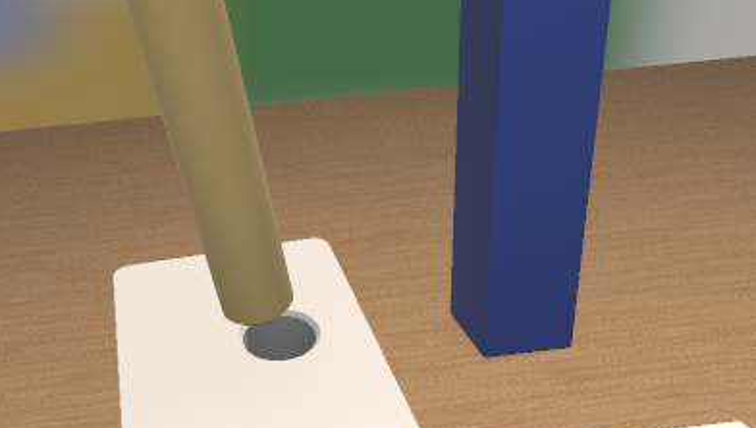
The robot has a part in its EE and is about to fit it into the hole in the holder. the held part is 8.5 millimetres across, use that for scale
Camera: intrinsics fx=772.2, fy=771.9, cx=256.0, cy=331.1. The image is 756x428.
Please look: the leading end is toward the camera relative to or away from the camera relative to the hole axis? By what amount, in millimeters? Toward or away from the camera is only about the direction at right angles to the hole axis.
Toward, 3.4 mm
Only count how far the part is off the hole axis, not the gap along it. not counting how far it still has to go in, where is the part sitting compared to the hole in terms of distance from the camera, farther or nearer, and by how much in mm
nearer, 3.4 mm
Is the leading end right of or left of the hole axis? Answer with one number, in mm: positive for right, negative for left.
-2.2
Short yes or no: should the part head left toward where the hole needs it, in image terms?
No
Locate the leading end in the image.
(259, 307)
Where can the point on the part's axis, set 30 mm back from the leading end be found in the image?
(190, 56)
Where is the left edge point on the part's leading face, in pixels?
(231, 313)
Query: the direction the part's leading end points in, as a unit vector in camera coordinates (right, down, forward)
[0.22, 0.77, 0.60]
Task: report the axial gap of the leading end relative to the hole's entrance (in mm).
6.8 mm
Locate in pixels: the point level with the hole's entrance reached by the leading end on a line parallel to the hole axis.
(262, 352)
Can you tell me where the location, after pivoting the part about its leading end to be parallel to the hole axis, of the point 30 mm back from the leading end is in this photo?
(239, 49)
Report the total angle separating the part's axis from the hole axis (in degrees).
9 degrees
